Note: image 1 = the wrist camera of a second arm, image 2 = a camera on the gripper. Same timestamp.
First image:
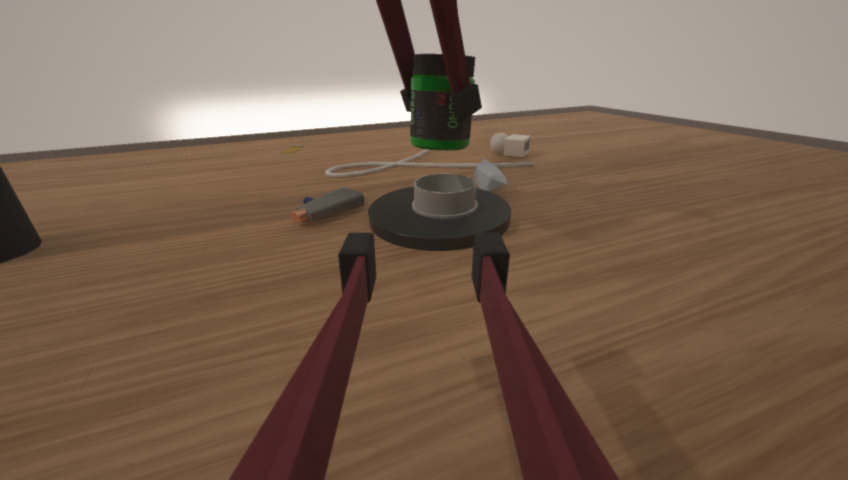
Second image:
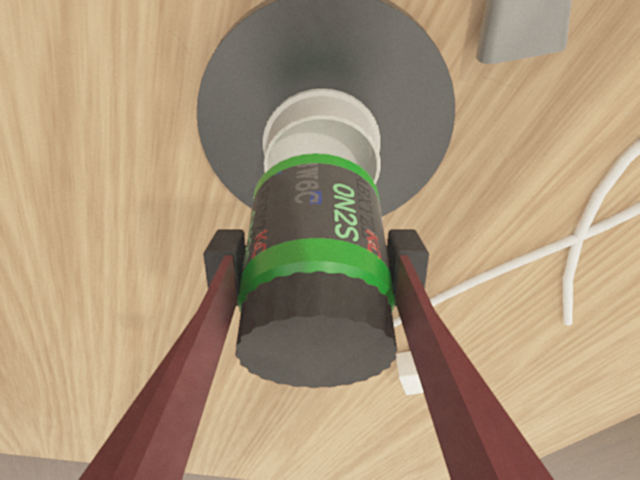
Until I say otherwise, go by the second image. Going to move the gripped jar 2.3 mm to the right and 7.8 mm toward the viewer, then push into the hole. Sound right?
No. That move goes the wrong way. Tilt the gripped jar's back end 5° toward the viewer, pivoting on its leading end. Shift the gripped jar 2.3 mm to the right and 7.8 mm away from the viewer. Then push it straight in.

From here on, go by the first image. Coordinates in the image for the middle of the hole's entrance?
(444, 182)

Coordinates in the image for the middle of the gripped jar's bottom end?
(439, 145)

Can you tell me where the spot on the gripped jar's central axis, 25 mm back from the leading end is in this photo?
(441, 109)

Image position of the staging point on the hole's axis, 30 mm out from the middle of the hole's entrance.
(444, 143)

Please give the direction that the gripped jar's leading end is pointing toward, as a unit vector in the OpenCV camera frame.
[-0.04, 0.91, 0.41]

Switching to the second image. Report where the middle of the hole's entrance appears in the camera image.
(321, 170)

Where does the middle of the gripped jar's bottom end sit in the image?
(316, 200)

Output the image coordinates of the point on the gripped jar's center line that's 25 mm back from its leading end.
(316, 255)

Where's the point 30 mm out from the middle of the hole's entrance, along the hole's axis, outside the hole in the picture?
(322, 216)

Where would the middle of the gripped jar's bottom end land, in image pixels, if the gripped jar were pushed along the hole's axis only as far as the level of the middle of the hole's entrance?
(316, 154)

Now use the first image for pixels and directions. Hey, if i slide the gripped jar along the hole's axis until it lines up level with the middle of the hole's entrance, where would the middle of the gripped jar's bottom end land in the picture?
(439, 185)

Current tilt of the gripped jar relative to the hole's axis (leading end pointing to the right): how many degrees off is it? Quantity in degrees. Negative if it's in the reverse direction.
-3
